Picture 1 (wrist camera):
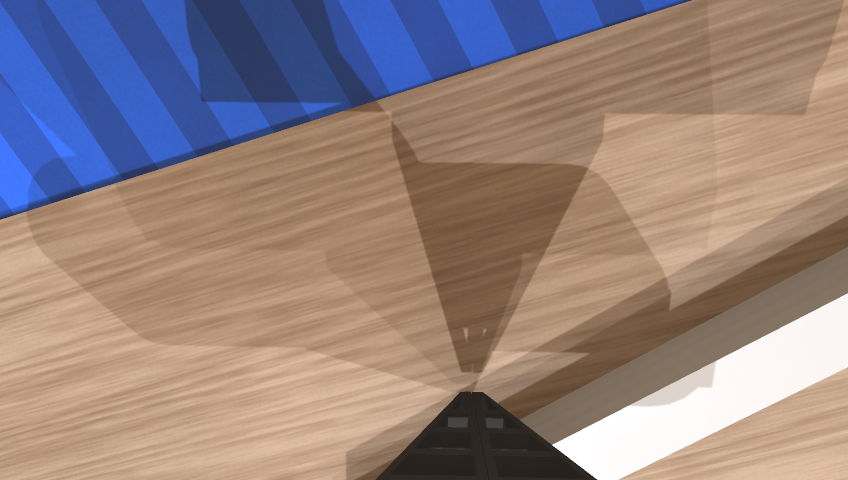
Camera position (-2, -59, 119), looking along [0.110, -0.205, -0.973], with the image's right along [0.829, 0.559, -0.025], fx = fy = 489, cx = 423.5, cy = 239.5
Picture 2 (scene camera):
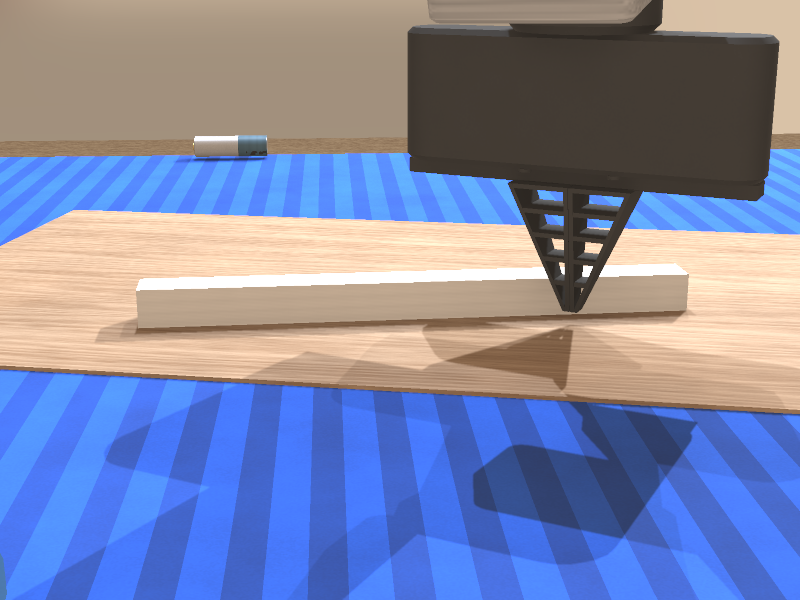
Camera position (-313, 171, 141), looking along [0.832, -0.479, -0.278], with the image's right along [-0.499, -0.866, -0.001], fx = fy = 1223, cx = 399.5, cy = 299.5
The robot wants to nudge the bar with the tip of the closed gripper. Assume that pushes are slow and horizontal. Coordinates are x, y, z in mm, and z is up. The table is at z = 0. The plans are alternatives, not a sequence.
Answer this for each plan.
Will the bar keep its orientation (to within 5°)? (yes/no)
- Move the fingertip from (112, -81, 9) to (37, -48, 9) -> no
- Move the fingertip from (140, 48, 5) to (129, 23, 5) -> yes
